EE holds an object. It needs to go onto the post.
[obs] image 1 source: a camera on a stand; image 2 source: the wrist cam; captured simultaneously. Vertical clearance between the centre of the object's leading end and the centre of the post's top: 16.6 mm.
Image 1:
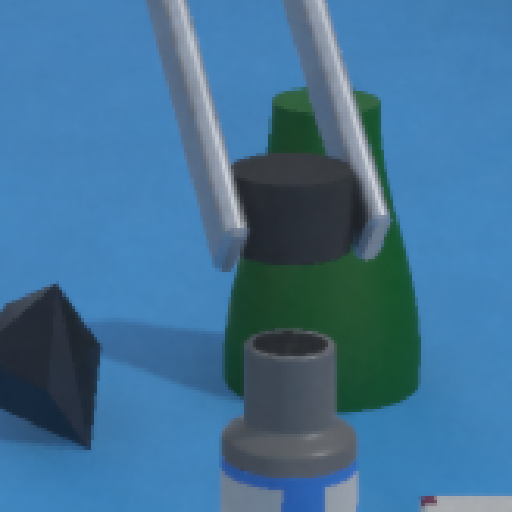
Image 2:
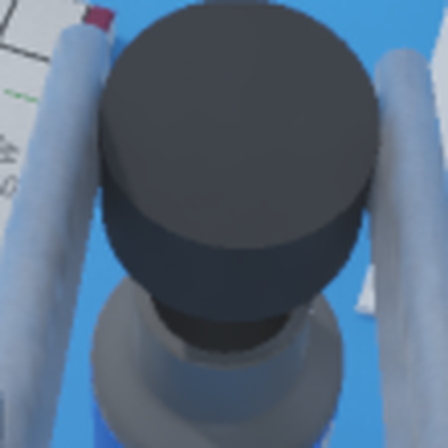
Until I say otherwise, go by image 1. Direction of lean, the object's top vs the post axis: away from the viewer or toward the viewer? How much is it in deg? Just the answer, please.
0°

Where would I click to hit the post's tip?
[290, 343]

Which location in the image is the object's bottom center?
[290, 248]

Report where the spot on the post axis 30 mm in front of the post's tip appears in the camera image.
[292, 170]

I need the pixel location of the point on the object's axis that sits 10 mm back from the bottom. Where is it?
[290, 190]

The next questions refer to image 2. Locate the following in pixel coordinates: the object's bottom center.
[232, 201]

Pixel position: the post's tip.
[224, 283]

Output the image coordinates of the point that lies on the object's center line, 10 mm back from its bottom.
[237, 142]

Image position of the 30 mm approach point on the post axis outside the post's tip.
[239, 116]

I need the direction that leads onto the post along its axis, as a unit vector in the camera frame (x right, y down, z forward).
[-0.05, 0.51, 0.86]

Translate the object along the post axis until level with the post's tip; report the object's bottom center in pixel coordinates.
[224, 287]

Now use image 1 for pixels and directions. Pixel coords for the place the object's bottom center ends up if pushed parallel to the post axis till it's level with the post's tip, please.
[289, 343]
